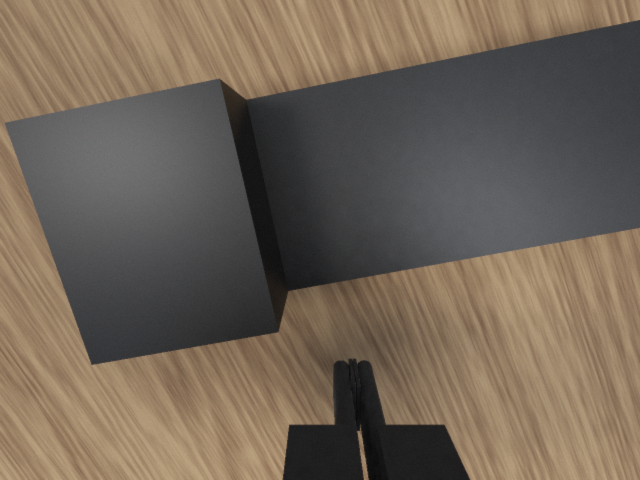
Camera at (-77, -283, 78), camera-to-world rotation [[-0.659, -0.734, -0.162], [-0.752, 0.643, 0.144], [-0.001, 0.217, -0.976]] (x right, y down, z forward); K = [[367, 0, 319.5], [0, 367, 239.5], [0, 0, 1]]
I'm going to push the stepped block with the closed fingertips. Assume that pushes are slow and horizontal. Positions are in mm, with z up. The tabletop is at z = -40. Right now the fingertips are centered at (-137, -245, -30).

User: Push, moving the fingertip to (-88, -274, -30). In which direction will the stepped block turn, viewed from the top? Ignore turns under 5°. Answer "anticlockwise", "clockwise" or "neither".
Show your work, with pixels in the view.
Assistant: The push goes from (351, 378) to (321, 208).
In the view, it goes mostly up.
The center of mass is at (314, 192).
The push's line passes through the center of mass.
Pushing up, through the center of mass, slides it with almost no turn.
Answer: neither

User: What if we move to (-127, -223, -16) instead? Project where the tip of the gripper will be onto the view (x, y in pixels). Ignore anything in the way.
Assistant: (280, 427)

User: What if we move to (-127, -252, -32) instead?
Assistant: (349, 341)

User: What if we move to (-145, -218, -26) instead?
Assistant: (306, 450)

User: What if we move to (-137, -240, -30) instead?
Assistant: (341, 387)

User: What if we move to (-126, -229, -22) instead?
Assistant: (293, 399)
